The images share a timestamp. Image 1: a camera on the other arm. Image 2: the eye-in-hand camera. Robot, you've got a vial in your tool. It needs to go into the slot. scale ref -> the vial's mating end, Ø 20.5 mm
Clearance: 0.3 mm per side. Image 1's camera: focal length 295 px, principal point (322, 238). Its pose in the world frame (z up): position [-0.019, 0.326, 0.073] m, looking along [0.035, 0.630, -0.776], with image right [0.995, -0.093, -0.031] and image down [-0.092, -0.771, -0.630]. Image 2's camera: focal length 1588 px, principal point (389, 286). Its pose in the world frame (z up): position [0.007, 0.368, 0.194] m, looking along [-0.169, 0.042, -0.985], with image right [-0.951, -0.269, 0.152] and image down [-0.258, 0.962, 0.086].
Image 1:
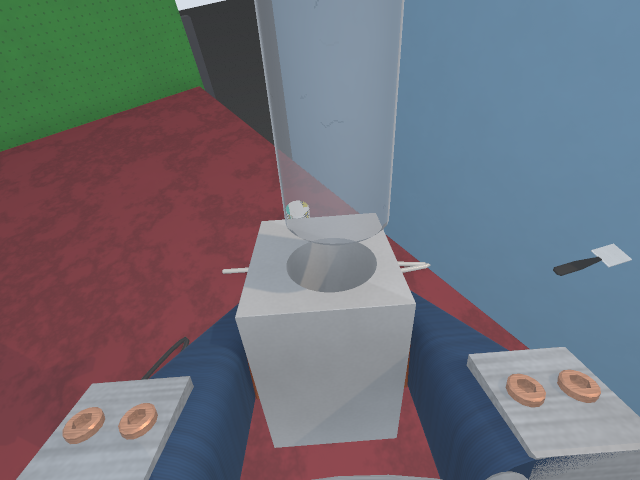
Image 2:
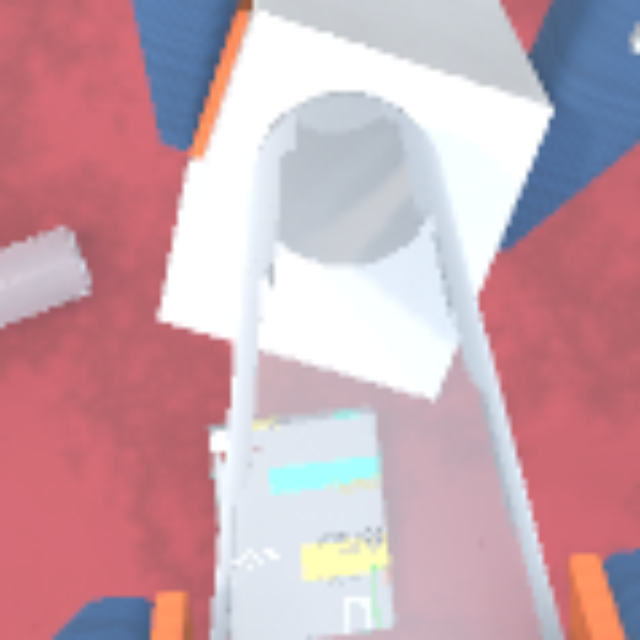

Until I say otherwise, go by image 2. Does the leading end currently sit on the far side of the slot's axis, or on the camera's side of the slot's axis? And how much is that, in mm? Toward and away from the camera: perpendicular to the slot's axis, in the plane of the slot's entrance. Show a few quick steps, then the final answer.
Image 2: leading end at (347, 186), slot at (345, 180)
Image 1: leading end at (336, 220), slot at (331, 261)
Let g be the gap along the axis, d the offset away from image 2's camera, and s the offset to the right in image 2
s ≈ 0.2 mm
In image 2 it looks 0.6 mm out along the axis: 0.34 g + 0.94 d = 0.6
In image 1 it looks 8.2 mm out along the axis: 0.81 g + 0.53 d - 0.26 s = 8.2
Solving: g = 12.8 mm, d = -4.0 mm
Answer: camera's side, 4.0 mm
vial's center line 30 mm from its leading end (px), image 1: (330, 40)
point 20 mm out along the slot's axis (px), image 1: (326, 180)
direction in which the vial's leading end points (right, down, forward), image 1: [0.06, 0.85, 0.53]
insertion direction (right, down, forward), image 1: [0.06, 0.85, 0.52]
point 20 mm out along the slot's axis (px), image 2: (350, 247)
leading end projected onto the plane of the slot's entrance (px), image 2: (343, 147)
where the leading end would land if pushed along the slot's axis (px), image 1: (338, 270)

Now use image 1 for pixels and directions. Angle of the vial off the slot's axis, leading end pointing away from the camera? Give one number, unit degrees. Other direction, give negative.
0
